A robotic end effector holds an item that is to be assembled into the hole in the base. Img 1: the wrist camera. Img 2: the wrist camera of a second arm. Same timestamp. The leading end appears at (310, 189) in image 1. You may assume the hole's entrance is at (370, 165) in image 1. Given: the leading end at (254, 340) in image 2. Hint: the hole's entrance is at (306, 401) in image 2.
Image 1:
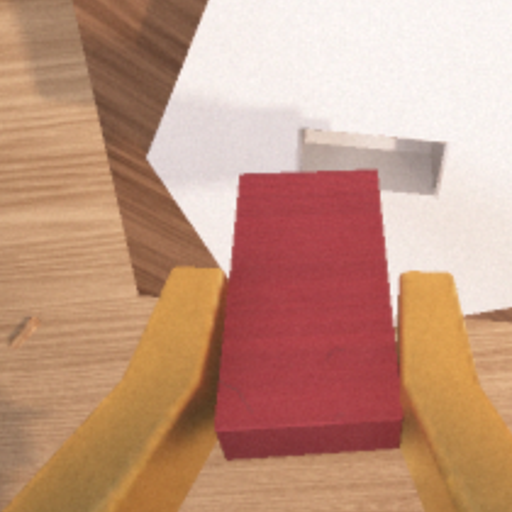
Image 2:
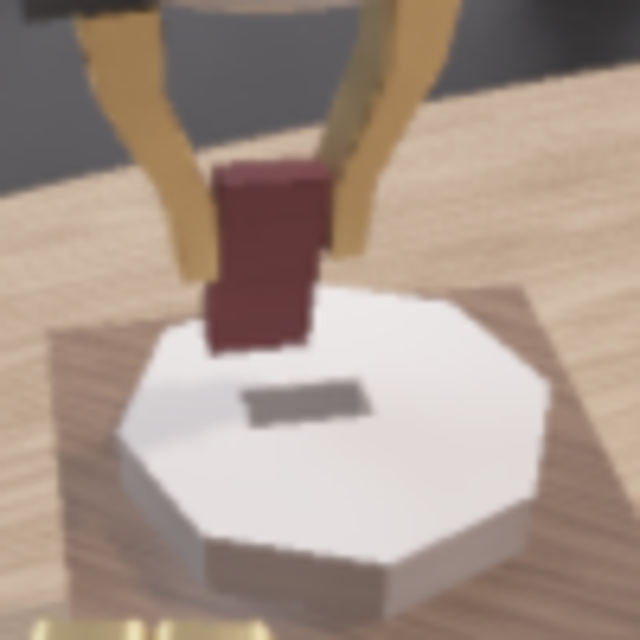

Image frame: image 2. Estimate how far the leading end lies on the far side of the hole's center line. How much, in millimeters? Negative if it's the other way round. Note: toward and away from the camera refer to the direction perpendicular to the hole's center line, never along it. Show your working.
Image 2: leading end at (254, 340), hole at (306, 401)
Image 1: leading end at (310, 189), hole at (370, 165)
Let g be the gap along the axis, d the offset away from image 2's camera, and s the offset to the right in image 2
s ≈ -11.6 mm
In image 2 it looks 13.6 mm out along the axis: 0.77 g + 0.63 d + 0.01 s = 13.6
In image 1 it looks 4.4 mm out along the axis: 0.64 g - 0.75 d + 0.19 s = 4.4
Solving: g = 14.7 mm, d = 3.8 mm
So: 3.8
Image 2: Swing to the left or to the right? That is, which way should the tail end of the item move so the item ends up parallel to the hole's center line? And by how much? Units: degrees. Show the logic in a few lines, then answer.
Leading end at (254, 340)
30 mm back along its center line: (266, 230)
If it were straight, that would be at (253, 227)
The difference has a component of 13.2 px to the right
At about 4.73 px/mm, that's 13.2 / 4.73 = 2.8 mm
Its tail end leans asin(2.8 / 30) = 5° that way, so its leading end points to the left
So: 5 degrees left
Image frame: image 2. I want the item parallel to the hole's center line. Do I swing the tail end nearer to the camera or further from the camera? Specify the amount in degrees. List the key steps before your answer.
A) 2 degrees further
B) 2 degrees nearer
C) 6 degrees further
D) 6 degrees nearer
If it were straight, the item would be seen about 53° from end-on
It's seen about 51° from end-on
Its tail end leans 53 - 51 = 2° nearer to the camera, so its leading end points further from the camera
So: A
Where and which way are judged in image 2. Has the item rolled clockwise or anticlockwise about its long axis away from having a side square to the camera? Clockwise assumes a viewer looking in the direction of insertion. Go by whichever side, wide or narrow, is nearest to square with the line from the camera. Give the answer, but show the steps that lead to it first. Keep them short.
Across its leading end, its midline runs from (204, 345) to (304, 335)
Square to the camera, that would run from (203, 335) to (305, 345)
So it's rolled about 18° anticlockwise
So: Anticlockwise
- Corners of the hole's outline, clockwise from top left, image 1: (301, 130), (446, 144), (434, 197), (299, 185)
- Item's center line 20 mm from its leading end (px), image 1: (311, 282)
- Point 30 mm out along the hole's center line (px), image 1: (368, 282)
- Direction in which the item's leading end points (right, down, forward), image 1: [-0.08, -0.74, 0.67]
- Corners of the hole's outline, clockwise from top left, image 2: (241, 389), (359, 376), (372, 414), (250, 427)
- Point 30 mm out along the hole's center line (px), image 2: (307, 294)
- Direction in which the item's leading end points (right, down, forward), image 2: [-0.11, 0.69, 0.71]
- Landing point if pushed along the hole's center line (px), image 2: (255, 391)
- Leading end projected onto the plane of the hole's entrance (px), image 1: (316, 138)
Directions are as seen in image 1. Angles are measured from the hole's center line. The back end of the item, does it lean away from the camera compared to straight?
Yes
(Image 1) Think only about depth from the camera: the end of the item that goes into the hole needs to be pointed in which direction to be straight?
Away from the camera
